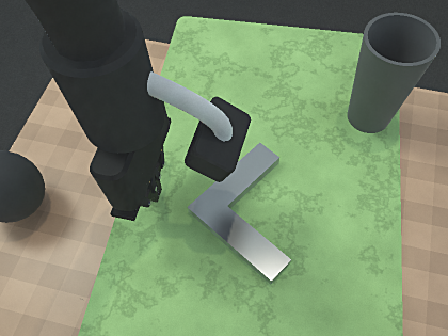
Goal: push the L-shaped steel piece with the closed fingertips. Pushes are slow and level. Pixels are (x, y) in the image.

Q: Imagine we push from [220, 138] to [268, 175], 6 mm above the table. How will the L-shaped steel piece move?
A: It slides, and turns clockwise by about 25° (seen from above).
